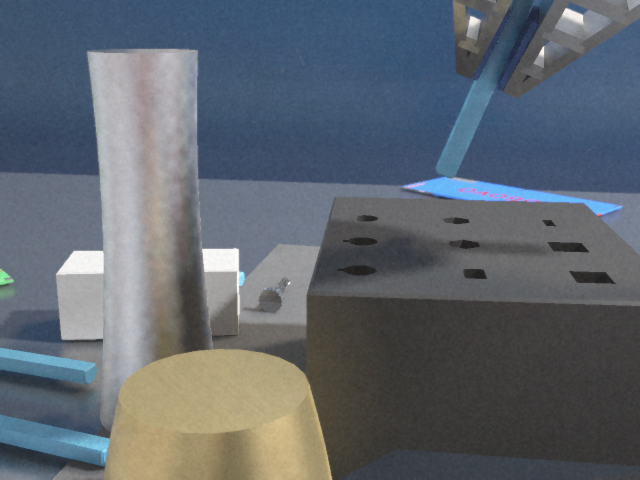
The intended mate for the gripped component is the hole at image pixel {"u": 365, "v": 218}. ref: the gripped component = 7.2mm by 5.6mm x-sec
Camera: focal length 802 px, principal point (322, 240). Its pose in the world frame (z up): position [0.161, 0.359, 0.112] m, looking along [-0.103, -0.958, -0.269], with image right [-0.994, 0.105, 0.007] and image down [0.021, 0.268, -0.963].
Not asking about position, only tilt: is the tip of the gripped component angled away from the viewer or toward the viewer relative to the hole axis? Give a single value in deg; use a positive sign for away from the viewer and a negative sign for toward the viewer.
0.0
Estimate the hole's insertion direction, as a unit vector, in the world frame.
[0.00, 0.00, -1.00]
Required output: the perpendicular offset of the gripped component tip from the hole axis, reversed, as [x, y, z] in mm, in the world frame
[18.4, -20.3, 0.0]
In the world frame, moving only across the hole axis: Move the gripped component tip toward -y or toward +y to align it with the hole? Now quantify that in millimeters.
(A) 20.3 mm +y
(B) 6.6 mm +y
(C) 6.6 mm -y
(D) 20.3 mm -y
D
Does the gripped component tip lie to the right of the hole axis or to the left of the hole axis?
Right
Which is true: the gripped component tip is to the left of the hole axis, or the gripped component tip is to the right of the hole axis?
Right
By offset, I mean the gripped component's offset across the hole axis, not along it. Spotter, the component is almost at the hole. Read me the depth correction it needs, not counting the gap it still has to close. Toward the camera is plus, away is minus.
-16.0 mm
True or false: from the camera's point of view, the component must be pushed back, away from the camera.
True
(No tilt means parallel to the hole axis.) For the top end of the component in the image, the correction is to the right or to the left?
left
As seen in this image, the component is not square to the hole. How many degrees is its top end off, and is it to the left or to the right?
21.1 degrees, to the right
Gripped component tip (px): (441, 174)
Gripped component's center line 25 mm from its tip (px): (479, 91)
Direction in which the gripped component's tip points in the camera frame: [-0.37, 0.89, 0.29]
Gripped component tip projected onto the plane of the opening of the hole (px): (439, 234)
